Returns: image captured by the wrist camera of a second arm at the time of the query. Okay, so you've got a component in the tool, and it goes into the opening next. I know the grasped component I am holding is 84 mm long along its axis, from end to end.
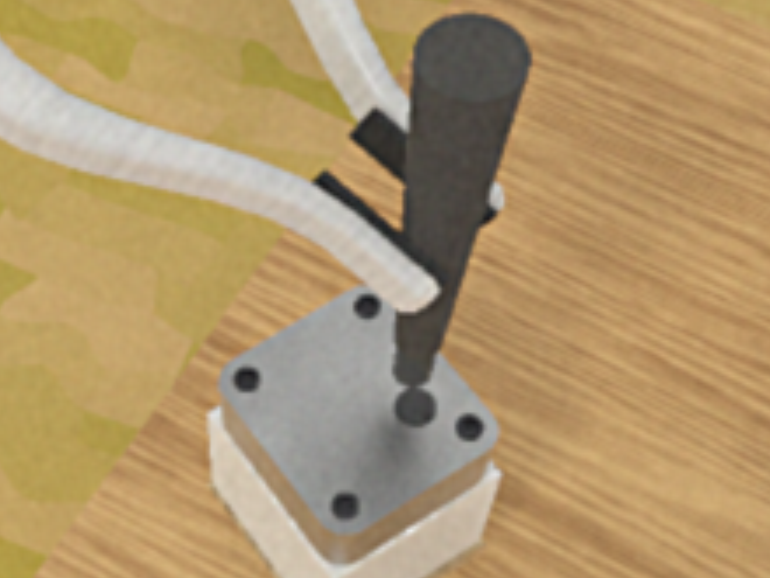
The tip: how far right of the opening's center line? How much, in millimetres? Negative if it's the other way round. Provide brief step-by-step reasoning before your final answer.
Tip at x=412, y=371, opening at x=415, y=407
Gap along the axis ≈ 11.9 mm
Pushed straight in, it lands at x=406, y=401
Its miss has a component of 10.0 px left
Scale that way ≈ 5.28 px/mm
Offset = 10.0 / 5.28 = 1.9 mm
Answer: -1.9

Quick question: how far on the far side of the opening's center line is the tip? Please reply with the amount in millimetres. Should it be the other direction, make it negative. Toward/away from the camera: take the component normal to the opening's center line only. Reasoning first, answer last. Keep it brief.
Tip at x=412, y=371, opening at x=415, y=407
Gap along the axis ≈ 11.9 mm
Pushed straight in, it lands at x=406, y=401
Its miss has a component of 4.1 px away from the camera
Scale that way ≈ 4.62 px/mm
Offset = 4.1 / 4.62 = 0.9 mm
Answer: 0.9

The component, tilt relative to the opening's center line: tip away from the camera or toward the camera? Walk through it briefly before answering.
Tip at x=412, y=371
50 mm back along its center line: x=443, y=207
If it were straight, that would be at x=439, y=218
The difference has a component of 12.0 px away from the camera
At about 5.33 px/mm, that's 12.0 / 5.33 = 2.3 mm
Its back end leans asin(2.3 / 50) = 3° that way, so its tip points toward the camera
Answer: toward
